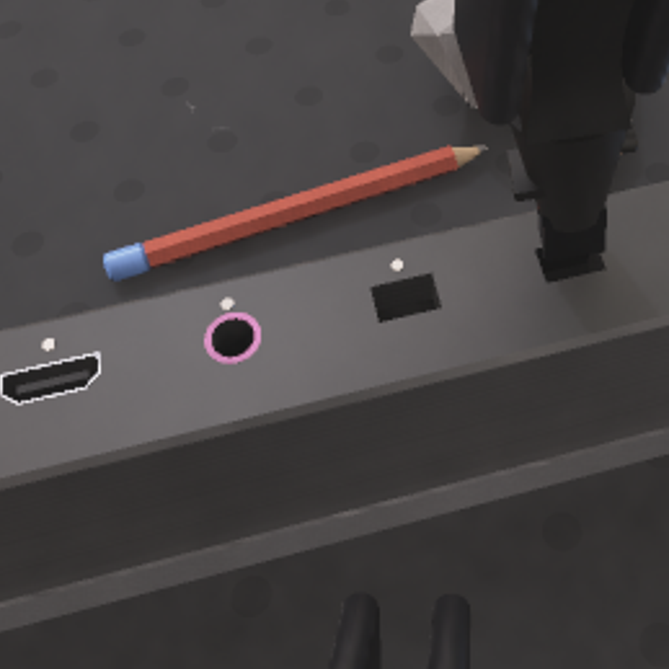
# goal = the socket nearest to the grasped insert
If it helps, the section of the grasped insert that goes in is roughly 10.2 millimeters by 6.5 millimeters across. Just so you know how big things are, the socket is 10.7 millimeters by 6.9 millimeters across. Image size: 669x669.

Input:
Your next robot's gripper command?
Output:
Tilt the grasped insert's tail end 6° right, pivoting on its tip. Turn it 8° counterclockwise, as seen from its tail end. Shift the grasped insert 1.6 mm toward the camera. Then push it straight in.
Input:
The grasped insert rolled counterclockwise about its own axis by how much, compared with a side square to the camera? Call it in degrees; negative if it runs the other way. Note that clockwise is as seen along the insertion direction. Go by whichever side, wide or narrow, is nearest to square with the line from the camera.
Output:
10
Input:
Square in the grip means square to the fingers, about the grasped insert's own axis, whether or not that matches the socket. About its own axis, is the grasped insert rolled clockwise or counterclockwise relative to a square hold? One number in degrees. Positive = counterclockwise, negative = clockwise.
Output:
-8
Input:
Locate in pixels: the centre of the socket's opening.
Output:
[570, 259]
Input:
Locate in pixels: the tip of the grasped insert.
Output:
[571, 241]
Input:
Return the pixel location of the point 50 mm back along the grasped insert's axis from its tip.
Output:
[569, 28]
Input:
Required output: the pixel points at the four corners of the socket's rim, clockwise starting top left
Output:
[534, 249], [593, 235], [606, 269], [546, 283]
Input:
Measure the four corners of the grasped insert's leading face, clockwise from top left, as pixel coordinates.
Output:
[540, 231], [596, 222], [603, 252], [546, 261]
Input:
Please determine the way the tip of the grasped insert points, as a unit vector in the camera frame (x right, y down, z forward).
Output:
[0.10, 0.54, 0.83]
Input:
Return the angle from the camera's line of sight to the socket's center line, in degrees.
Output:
31°
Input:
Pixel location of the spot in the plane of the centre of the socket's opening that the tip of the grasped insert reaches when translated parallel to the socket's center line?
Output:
[569, 251]
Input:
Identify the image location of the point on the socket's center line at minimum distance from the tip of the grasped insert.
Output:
[572, 249]
